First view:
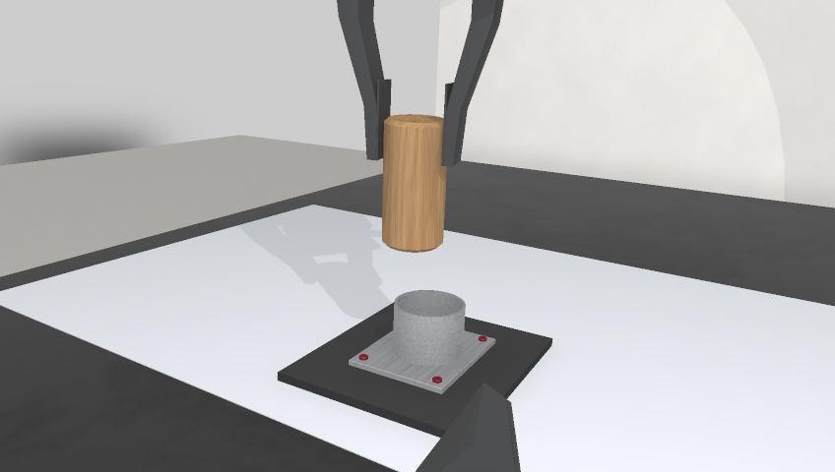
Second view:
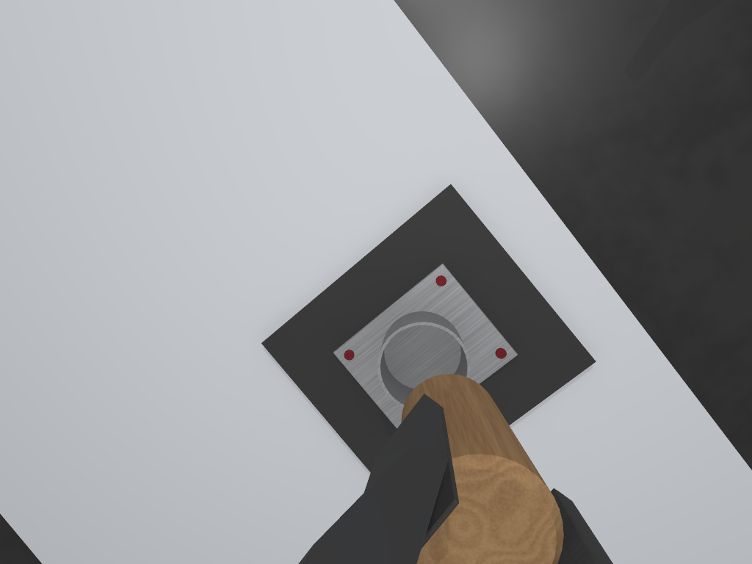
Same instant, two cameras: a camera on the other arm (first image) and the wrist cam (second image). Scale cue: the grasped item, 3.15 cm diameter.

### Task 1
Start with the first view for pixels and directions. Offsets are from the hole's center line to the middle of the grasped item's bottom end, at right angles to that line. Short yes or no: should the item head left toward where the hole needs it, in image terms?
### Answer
No
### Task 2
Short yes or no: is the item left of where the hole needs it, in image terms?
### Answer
Yes
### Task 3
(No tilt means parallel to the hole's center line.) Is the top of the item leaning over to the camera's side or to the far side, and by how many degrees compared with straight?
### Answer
To the camera's side, 3 degrees.
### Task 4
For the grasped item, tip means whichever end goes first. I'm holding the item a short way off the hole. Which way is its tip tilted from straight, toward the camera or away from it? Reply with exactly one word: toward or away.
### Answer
away
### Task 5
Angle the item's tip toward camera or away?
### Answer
toward
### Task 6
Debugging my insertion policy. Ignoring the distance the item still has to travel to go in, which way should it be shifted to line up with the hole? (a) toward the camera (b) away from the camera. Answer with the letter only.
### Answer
a
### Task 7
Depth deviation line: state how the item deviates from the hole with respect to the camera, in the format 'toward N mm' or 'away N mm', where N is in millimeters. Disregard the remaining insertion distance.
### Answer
away 4.9 mm
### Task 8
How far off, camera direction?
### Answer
4.9 mm too far from the camera.
